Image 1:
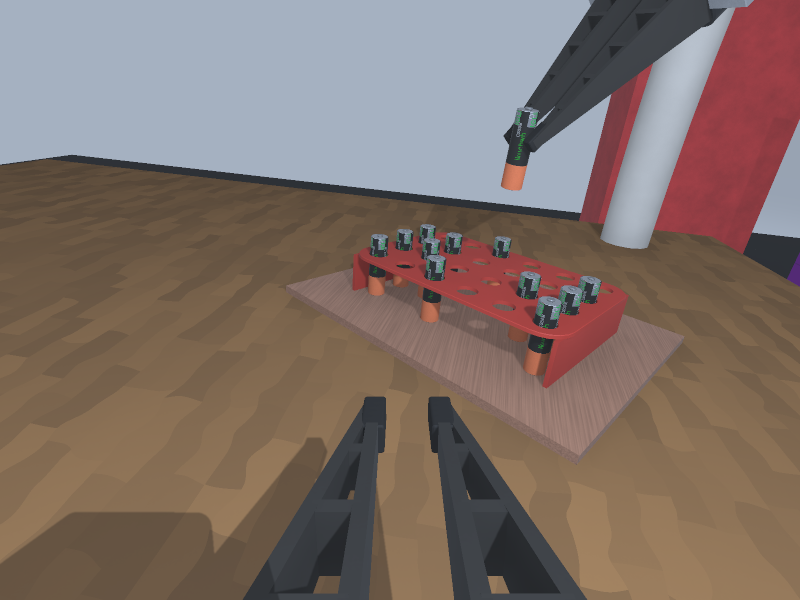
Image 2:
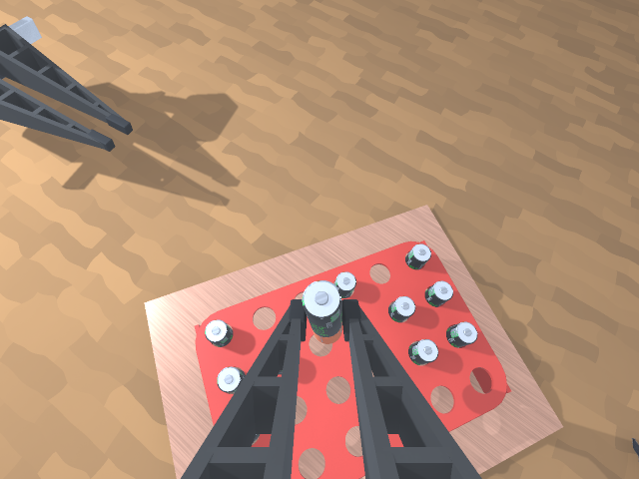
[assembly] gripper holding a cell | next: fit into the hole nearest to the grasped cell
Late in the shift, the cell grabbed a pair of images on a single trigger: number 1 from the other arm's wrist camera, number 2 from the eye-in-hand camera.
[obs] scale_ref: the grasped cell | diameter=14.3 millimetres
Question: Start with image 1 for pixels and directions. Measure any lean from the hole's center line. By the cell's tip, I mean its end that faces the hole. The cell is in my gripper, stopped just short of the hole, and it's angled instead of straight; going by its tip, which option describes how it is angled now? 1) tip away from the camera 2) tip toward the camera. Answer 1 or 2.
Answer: 1
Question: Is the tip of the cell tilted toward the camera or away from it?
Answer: away
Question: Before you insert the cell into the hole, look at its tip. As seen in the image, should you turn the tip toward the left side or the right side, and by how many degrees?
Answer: The right side, 2 degrees
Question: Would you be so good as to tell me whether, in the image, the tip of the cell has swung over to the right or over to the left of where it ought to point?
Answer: It has swung 2° over to the left.
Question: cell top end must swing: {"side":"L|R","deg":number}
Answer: {"side":"L","deg":2}
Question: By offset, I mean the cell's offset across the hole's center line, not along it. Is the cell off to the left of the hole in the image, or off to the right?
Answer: It's off to the right.
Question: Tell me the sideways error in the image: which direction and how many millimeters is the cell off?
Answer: Right, 2.0 mm
